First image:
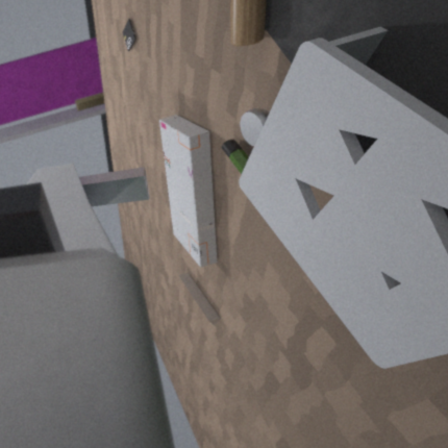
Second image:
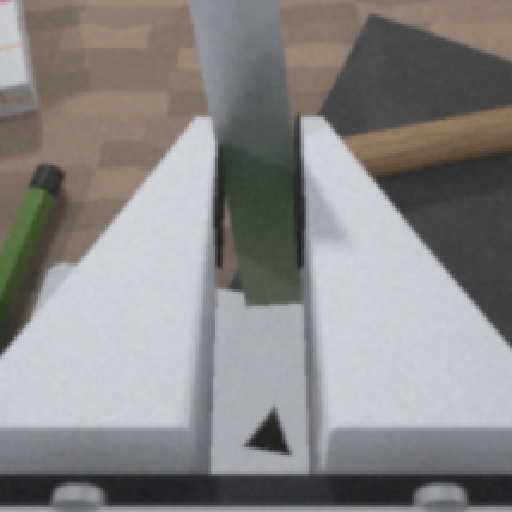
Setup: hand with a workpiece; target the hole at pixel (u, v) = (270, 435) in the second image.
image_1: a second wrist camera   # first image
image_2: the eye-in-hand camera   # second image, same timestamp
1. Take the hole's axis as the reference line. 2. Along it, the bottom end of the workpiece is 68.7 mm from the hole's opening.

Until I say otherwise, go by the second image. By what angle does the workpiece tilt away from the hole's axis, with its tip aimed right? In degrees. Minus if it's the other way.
7.1
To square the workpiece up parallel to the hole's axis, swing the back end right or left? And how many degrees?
right, 7.1°
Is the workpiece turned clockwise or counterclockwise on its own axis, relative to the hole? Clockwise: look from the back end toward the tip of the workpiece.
counterclockwise
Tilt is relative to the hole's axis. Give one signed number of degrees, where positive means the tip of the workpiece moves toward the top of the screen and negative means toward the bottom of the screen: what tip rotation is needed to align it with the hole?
19.0
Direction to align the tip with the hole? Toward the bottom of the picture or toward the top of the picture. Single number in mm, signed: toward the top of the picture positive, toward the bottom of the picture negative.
-11
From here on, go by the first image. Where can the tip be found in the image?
(146, 180)
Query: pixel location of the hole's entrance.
(356, 144)
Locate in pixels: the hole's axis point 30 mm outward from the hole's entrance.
(272, 169)
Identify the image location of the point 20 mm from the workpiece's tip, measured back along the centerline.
(91, 188)
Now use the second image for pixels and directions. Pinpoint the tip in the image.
(278, 291)
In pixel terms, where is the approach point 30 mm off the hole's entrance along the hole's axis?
(273, 405)
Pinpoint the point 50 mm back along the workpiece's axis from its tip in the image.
(246, 71)
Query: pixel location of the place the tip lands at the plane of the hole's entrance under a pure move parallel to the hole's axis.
(270, 389)
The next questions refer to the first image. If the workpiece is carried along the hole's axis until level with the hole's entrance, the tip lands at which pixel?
(328, 126)
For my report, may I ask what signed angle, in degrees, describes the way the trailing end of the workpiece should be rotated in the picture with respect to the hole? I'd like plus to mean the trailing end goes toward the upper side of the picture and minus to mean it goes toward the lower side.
-9.6°
